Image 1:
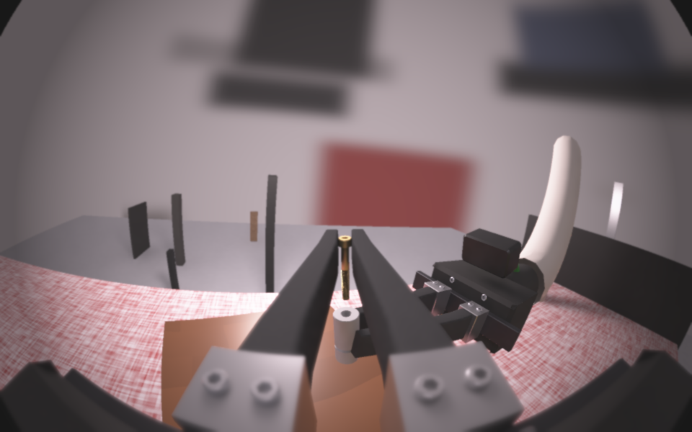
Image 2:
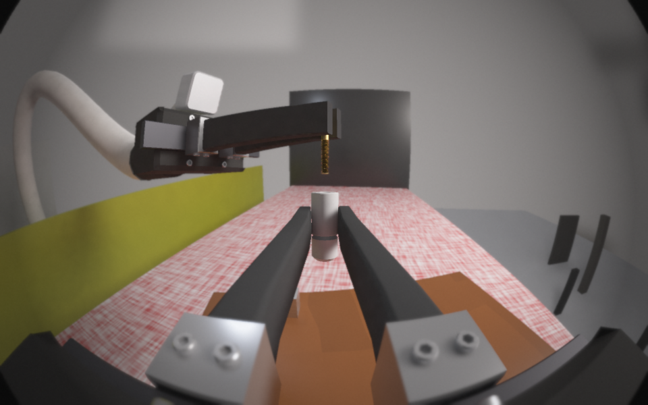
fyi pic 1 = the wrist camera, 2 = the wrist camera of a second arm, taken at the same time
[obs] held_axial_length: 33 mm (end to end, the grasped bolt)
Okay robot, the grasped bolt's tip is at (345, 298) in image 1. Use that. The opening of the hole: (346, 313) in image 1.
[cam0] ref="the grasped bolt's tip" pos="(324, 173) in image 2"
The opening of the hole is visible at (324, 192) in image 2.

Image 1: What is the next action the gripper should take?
It's lined up and straight, so push it straight in.
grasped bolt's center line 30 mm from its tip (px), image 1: (344, 243)
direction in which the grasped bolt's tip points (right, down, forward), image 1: [0.01, 0.97, 0.24]
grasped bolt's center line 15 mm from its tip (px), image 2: (324, 144)
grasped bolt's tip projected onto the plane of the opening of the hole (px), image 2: (324, 192)
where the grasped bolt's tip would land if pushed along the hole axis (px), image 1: (346, 313)
